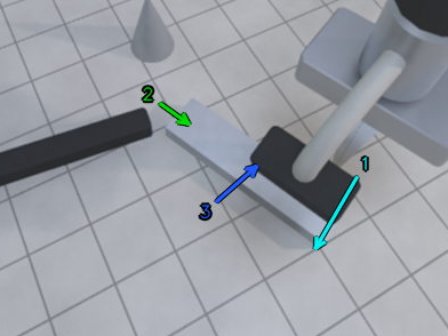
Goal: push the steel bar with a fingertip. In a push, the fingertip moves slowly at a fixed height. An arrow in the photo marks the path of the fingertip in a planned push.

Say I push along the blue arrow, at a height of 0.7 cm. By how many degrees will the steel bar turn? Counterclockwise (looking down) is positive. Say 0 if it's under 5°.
0
